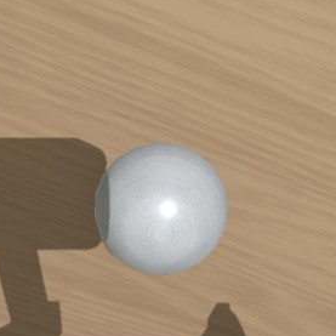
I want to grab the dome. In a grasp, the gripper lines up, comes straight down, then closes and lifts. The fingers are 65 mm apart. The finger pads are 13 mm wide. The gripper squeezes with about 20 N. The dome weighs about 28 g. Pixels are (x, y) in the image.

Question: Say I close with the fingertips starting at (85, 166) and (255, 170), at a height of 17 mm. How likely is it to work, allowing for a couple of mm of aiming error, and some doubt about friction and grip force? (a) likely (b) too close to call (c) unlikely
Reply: c
